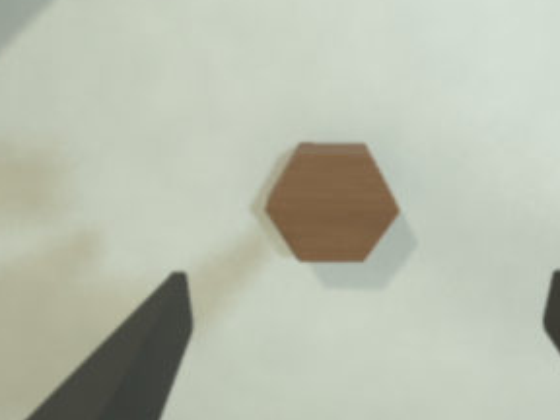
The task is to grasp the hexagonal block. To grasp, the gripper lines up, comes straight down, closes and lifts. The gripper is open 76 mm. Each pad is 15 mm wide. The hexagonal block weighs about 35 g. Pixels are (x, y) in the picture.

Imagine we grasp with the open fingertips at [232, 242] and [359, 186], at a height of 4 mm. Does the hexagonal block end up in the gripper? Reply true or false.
false
